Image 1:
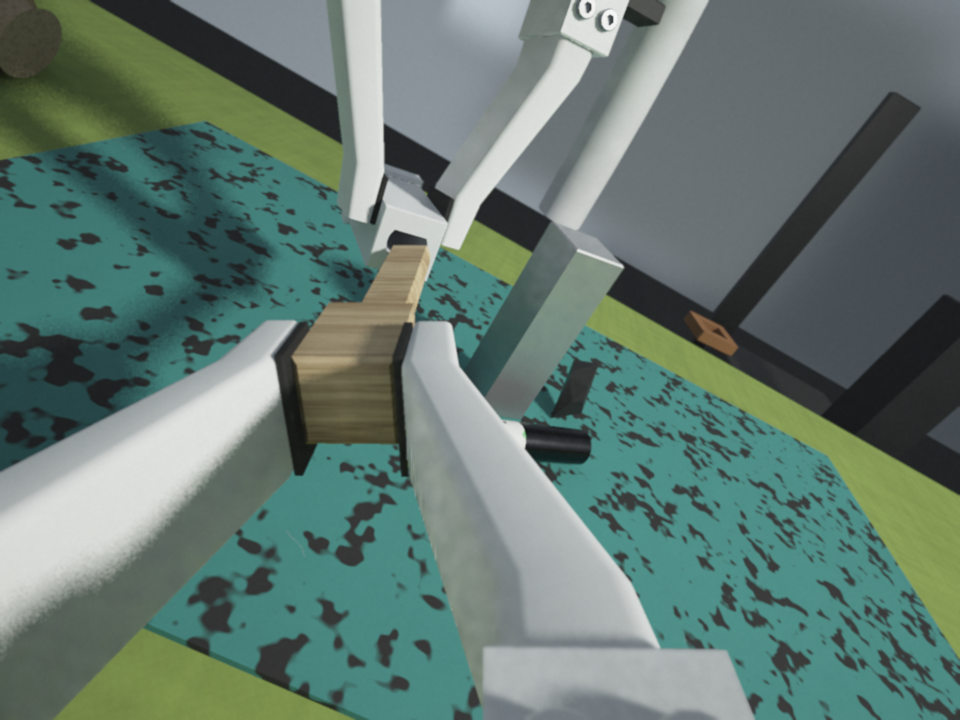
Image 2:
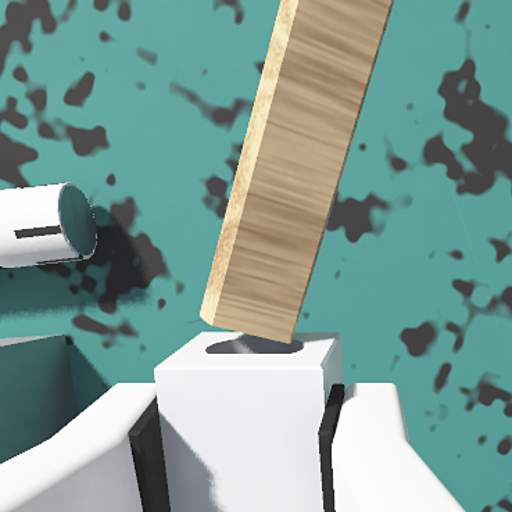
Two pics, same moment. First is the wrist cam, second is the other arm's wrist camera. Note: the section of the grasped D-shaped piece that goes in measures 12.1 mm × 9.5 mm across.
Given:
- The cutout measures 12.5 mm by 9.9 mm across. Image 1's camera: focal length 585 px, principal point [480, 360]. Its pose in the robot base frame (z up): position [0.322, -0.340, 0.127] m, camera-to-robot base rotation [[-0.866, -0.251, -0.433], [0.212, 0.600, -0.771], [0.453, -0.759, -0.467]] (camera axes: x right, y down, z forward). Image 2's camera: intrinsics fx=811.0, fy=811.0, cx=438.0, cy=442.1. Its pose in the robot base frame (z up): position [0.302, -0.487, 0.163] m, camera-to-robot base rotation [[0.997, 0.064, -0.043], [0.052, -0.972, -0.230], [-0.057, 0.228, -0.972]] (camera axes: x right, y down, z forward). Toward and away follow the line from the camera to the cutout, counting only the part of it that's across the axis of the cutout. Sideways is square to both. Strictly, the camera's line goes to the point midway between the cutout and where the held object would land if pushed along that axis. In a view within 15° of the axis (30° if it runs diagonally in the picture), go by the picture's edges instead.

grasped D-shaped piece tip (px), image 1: [410, 256]
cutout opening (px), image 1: [407, 245]
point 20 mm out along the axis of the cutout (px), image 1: [421, 272]
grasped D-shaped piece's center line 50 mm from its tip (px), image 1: [383, 320]
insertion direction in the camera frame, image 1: [-0.30, -0.52, 0.80]
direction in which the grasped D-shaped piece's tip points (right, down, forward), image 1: [0.02, -0.44, 0.90]
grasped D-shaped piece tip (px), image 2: [246, 326]
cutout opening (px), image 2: [255, 347]
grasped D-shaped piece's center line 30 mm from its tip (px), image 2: [313, 90]
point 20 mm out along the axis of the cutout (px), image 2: [243, 183]
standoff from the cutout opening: 2.2 mm
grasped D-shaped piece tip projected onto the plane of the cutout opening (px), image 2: [248, 343]
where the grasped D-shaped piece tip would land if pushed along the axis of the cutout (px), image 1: [409, 254]
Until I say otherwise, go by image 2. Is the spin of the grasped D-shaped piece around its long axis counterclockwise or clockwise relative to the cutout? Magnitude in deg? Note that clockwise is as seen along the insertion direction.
counterclockwise, 22°
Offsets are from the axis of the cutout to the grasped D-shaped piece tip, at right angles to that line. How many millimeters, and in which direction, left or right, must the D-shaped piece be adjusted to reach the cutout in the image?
0.9 mm, right
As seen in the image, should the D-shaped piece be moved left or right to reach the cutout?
Right
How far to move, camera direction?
2.7 mm toward the camera.
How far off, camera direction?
2.7 mm too far from the camera.
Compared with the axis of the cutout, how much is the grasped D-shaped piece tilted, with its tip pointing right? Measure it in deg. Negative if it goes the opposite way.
-19
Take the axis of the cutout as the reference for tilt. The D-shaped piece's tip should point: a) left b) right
b
